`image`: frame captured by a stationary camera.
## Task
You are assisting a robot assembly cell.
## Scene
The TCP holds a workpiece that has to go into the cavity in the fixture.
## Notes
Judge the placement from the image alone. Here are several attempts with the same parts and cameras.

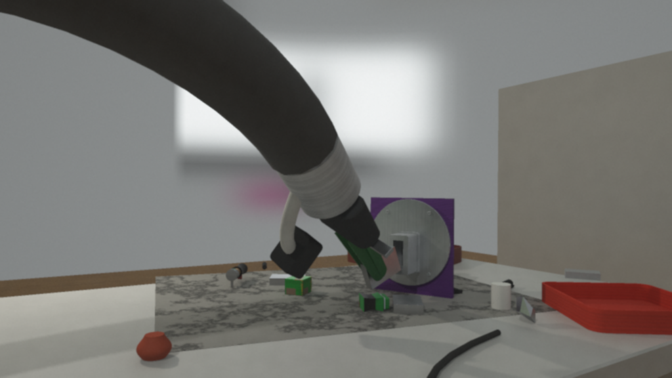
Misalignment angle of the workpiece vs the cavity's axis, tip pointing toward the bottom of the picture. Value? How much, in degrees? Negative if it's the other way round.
-14.8
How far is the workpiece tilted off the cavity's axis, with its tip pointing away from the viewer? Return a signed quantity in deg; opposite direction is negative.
-29.5
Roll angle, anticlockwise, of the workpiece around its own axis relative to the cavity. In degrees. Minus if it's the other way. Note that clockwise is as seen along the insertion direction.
1.6
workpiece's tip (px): [395, 257]

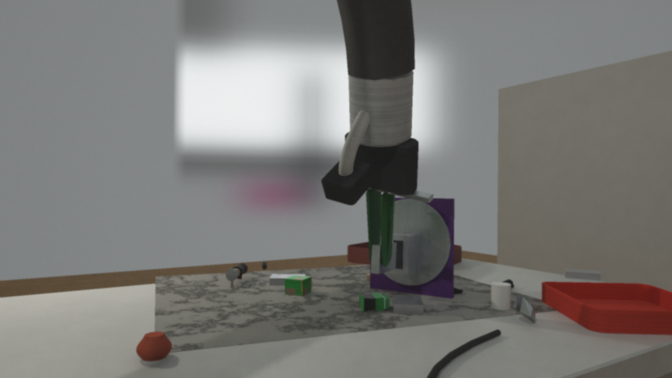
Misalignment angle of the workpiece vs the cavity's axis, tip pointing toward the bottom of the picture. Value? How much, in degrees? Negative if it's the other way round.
0.8
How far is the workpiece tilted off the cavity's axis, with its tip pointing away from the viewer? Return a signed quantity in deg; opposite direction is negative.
3.0
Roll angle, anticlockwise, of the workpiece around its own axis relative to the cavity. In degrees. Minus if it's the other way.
-1.6
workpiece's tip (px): [392, 255]

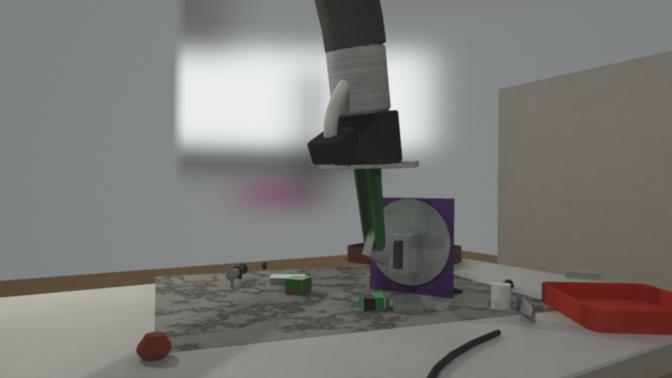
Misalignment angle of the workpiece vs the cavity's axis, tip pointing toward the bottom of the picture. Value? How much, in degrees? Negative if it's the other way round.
19.8
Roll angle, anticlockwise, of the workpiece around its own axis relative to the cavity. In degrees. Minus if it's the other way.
-5.5
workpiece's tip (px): [387, 252]

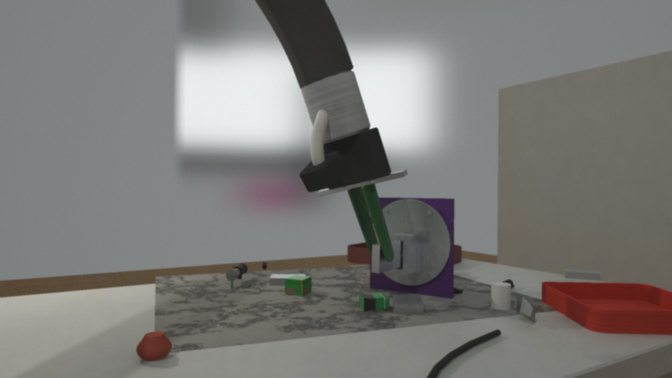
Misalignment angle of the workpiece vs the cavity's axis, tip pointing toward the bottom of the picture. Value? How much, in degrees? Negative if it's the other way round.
-0.2
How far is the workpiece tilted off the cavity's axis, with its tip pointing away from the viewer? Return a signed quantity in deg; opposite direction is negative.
-5.3
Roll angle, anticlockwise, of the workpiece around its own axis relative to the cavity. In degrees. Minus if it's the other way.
-2.7
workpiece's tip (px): [396, 253]

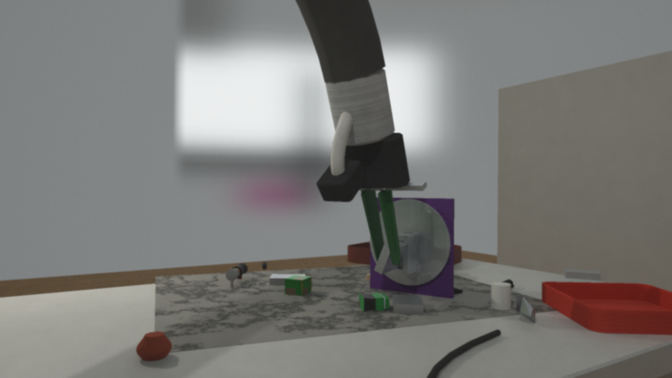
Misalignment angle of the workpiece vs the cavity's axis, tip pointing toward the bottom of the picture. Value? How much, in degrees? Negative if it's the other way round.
-0.7
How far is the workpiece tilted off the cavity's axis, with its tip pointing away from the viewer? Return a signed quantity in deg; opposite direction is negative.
1.0
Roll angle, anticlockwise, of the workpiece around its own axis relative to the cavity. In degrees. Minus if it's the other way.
-22.2
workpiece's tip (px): [399, 254]

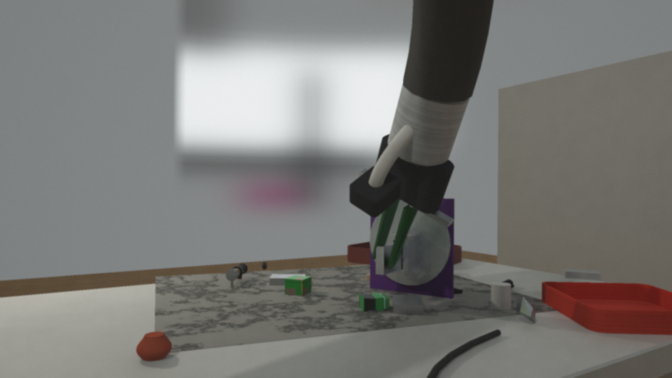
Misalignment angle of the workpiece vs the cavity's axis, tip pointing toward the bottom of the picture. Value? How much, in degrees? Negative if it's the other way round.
-0.1
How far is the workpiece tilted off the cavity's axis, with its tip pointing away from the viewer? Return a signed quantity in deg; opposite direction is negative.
-0.1
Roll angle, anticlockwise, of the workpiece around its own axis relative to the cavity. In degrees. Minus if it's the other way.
0.0
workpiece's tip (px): [397, 255]

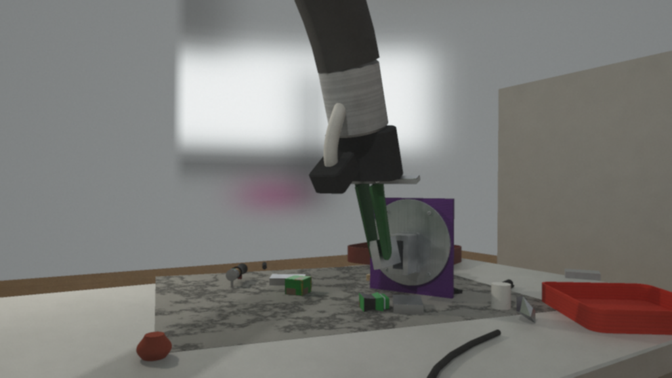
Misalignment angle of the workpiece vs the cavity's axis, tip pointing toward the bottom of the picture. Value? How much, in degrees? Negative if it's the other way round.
-0.9
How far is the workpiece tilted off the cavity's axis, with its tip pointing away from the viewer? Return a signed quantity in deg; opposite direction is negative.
-2.2
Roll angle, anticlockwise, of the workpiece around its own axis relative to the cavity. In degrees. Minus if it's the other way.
12.8
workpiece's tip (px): [394, 249]

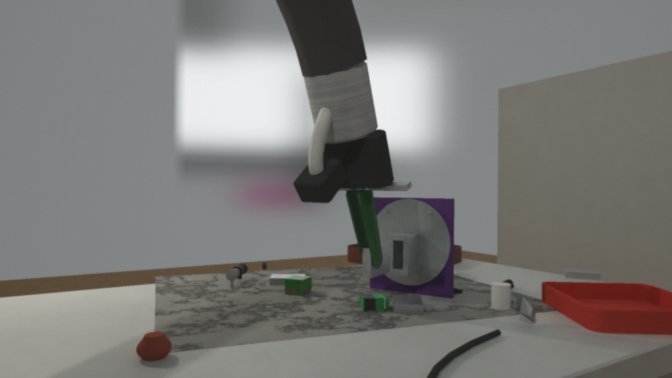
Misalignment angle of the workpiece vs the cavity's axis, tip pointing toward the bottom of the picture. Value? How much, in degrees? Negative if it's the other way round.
0.0
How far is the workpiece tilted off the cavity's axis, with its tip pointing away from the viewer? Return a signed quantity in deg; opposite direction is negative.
0.0
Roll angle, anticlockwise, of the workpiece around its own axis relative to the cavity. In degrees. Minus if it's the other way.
0.0
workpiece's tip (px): [386, 257]
